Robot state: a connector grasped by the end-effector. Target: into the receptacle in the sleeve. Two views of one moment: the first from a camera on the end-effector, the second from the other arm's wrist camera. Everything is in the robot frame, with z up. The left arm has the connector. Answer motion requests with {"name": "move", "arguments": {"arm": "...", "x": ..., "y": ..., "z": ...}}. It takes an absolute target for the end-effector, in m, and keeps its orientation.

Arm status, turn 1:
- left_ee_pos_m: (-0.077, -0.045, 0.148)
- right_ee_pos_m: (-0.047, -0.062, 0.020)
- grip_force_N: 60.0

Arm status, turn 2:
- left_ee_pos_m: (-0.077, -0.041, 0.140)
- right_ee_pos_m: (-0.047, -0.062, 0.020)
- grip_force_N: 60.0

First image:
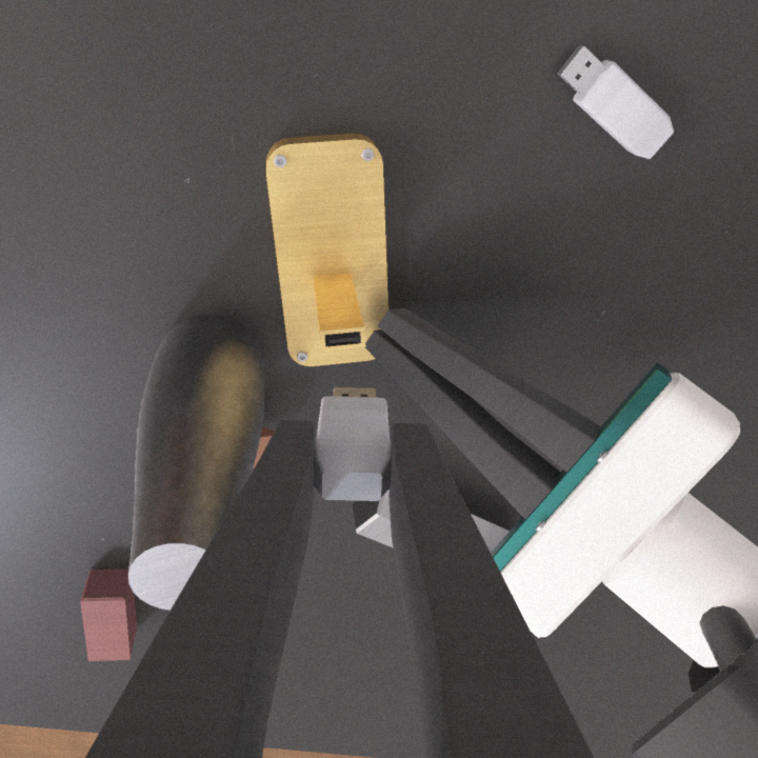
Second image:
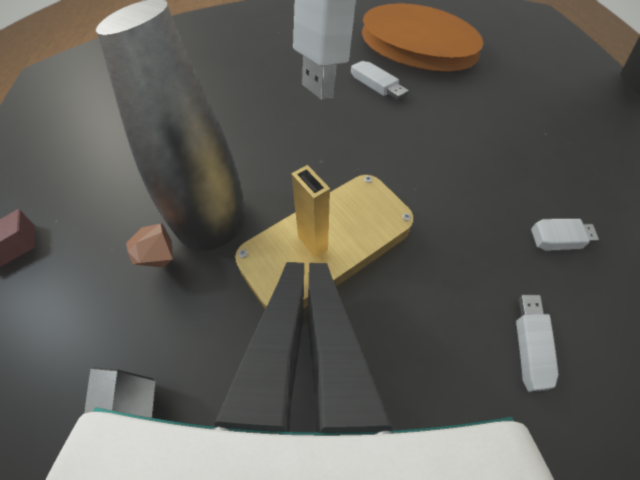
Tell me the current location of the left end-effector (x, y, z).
(-0.077, -0.041, 0.140)
